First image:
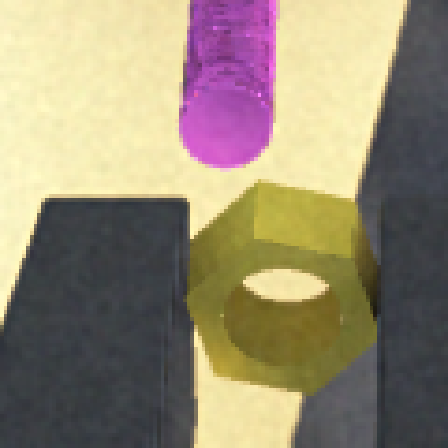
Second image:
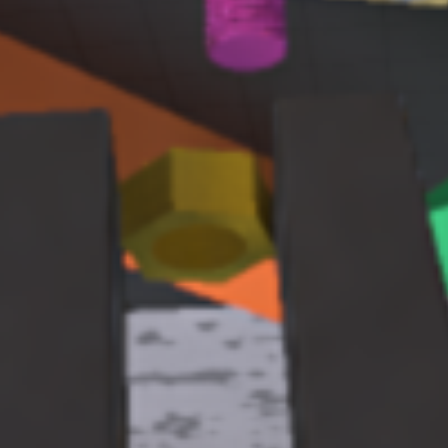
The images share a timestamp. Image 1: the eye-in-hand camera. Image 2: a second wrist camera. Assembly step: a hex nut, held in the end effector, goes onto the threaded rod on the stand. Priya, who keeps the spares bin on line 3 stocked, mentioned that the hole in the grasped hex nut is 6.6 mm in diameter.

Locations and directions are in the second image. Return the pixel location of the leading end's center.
(195, 185)
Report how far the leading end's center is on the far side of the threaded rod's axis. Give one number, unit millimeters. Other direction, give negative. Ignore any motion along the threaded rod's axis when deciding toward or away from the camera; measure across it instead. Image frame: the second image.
-1.4
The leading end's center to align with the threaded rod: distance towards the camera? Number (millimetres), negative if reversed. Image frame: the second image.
-1.4
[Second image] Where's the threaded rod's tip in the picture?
(246, 52)
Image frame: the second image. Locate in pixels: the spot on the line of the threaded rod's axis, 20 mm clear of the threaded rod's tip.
(253, 308)
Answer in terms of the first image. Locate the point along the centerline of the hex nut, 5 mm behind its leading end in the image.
(283, 316)
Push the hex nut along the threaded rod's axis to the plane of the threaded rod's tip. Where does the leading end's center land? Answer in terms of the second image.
(194, 43)
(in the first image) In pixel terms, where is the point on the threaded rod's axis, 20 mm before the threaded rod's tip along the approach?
(212, 325)
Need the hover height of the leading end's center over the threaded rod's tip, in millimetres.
11.3
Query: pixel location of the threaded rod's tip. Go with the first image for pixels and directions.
(225, 127)
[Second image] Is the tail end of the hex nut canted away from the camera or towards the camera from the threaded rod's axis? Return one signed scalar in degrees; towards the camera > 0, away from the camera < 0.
7
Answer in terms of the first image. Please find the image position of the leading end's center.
(287, 254)
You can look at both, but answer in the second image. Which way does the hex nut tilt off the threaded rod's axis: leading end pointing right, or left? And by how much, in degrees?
2 degrees left
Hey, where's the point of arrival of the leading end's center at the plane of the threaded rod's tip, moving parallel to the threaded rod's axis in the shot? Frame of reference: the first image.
(289, 147)
